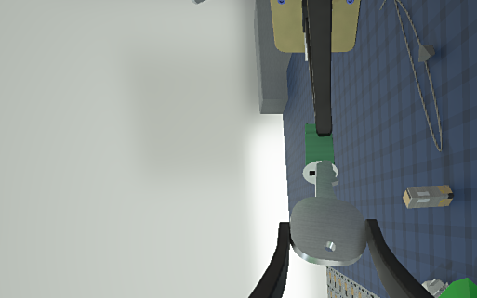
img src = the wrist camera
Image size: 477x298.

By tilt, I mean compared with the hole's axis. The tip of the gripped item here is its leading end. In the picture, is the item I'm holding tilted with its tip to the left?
No
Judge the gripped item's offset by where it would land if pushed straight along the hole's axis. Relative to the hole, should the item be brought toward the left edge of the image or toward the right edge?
It should be brought toward the left edge.
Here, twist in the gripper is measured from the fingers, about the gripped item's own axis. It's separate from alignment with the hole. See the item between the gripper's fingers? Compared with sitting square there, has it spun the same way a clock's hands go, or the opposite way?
It has spun the same way as a clock's hands, by 11°.
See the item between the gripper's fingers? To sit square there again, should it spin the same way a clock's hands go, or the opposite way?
It should spin the opposite way to a clock's hands, by 11°.
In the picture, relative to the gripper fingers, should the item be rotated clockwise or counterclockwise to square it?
It should be rotated counterclockwise.
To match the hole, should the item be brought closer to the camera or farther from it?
Farther
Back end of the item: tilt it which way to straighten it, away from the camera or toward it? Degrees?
Away from the camera, 3°
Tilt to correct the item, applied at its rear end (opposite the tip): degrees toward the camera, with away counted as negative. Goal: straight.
-3°
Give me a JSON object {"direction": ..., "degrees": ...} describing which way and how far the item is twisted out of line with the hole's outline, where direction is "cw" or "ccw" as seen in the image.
{"direction": "cw", "degrees": 11}
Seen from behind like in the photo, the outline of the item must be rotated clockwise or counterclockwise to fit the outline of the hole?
counterclockwise
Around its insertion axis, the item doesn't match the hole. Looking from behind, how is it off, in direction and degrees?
Clockwise by 11°
